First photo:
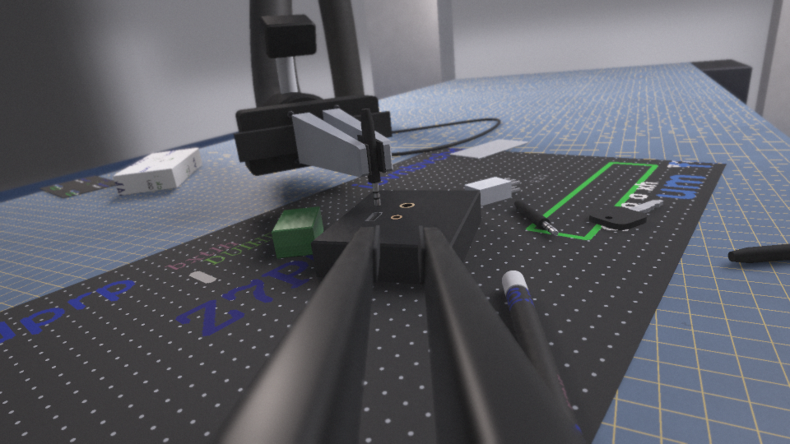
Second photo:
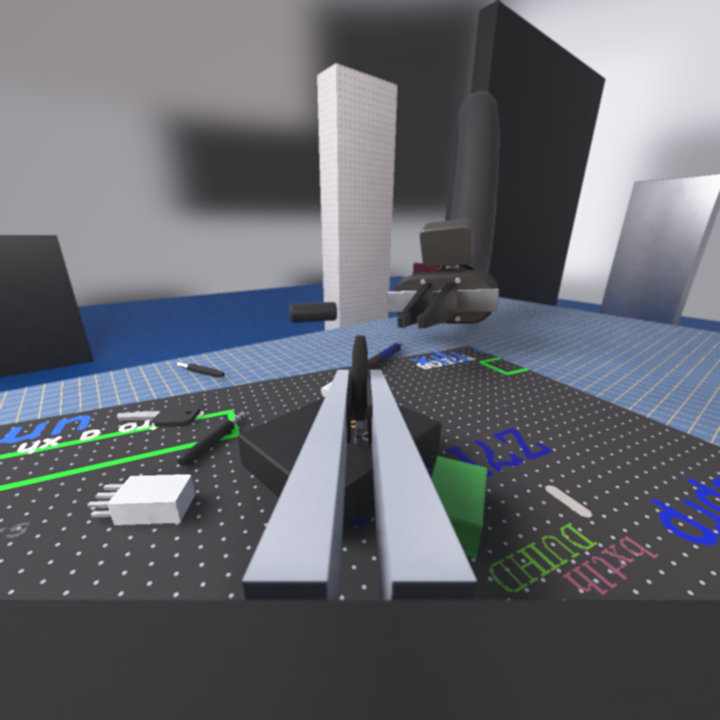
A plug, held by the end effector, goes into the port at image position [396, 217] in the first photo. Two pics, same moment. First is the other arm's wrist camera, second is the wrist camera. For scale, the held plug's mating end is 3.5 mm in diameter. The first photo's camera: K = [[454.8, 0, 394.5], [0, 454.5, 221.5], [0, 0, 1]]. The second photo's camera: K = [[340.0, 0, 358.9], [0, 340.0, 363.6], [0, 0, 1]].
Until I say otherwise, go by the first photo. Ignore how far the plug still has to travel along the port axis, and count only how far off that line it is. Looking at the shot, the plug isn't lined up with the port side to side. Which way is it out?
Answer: Left
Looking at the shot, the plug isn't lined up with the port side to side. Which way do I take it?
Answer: Right
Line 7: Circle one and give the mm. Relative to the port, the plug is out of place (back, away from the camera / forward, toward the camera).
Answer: Back, away from the camera, 17.6 mm
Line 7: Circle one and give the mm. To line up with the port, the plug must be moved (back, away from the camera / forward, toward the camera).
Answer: Forward, toward the camera, 17.6 mm
